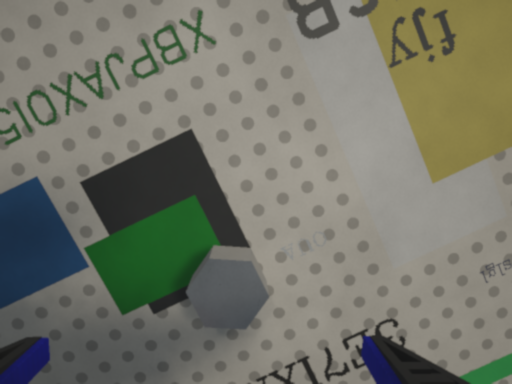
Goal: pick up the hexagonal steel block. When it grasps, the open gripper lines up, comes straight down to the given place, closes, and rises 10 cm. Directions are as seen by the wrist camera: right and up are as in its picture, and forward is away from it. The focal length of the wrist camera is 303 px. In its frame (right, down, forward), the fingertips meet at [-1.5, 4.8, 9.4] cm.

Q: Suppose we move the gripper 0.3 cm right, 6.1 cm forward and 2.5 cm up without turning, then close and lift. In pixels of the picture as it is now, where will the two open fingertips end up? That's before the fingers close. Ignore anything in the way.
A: [139, 235] and [326, 237]

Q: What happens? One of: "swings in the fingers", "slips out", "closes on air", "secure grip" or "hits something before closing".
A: closes on air

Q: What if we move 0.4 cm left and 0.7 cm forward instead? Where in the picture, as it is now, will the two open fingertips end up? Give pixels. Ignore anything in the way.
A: [53, 337] and [343, 336]

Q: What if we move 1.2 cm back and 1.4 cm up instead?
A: [18, 320] and [377, 320]
